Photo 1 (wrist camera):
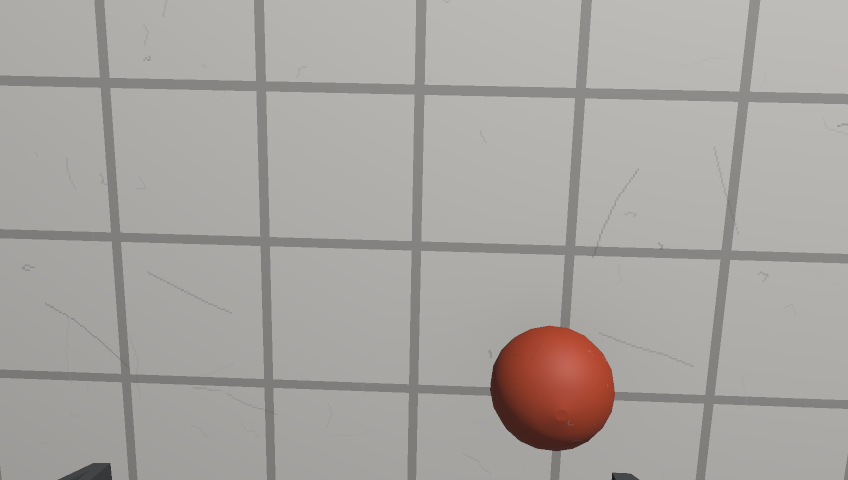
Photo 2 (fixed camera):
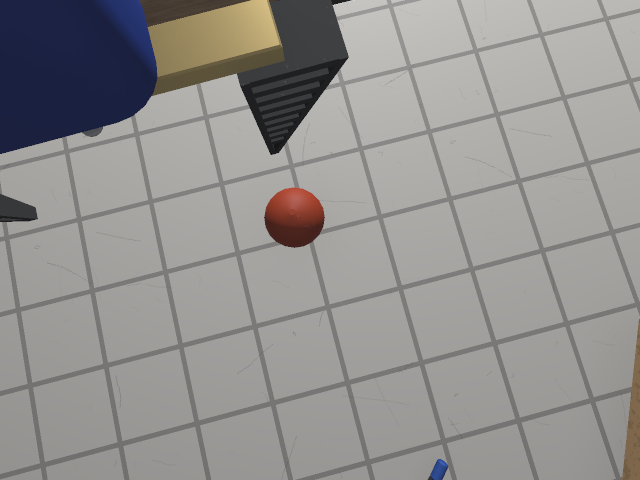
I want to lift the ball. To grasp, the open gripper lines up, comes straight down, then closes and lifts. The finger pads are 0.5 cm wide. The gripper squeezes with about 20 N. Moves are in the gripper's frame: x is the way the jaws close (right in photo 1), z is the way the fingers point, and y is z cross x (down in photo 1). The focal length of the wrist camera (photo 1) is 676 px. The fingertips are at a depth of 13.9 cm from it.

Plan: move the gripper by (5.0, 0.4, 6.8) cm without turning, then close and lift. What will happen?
It slips out as the fingers close.

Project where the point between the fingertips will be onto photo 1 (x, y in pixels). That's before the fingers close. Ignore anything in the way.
(553, 373)

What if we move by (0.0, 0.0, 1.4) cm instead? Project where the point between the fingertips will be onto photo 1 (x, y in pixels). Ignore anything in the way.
(366, 445)

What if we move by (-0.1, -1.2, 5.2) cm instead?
(379, 338)

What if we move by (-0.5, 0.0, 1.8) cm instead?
(346, 436)

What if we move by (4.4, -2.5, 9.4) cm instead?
(527, 258)

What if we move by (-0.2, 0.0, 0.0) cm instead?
(349, 479)

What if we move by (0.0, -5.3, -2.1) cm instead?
(333, 251)

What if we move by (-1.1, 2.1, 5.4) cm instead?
(346, 441)
